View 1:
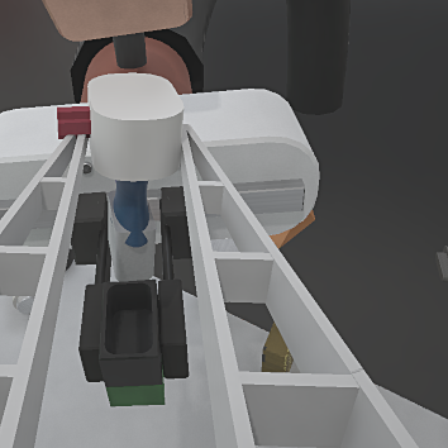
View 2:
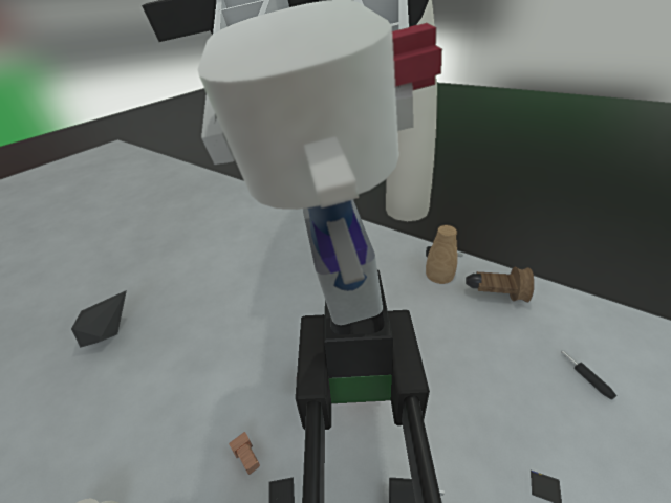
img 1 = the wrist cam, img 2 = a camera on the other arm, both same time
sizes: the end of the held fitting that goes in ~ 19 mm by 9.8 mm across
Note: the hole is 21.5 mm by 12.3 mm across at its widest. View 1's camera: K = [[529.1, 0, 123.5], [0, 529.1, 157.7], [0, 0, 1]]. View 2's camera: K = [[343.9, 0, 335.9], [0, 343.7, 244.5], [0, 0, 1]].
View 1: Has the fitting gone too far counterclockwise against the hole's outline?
Yes
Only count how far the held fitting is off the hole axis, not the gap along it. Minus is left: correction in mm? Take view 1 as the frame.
-3 mm
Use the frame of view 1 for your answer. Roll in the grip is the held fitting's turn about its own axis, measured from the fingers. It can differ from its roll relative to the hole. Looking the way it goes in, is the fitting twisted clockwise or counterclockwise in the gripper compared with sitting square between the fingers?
It's twisted counterclockwise in the gripper.
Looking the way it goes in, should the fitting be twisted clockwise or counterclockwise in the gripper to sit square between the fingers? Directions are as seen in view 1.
It should be twisted clockwise in the gripper.
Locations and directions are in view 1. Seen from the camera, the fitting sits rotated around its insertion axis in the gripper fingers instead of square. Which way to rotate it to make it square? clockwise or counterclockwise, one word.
clockwise
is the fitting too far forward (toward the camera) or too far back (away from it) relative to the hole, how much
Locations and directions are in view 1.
too far back, 9 mm
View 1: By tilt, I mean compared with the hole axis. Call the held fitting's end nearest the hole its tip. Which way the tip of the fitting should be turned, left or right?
It should be turned to the right.
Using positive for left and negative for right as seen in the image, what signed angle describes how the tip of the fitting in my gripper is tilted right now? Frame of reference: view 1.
8°
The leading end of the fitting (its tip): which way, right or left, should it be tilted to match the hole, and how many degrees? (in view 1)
Right, 8°
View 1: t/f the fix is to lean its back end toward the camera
true
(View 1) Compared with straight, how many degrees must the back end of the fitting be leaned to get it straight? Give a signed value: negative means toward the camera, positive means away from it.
-10°
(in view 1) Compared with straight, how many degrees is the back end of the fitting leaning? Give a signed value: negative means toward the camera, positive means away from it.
+10°
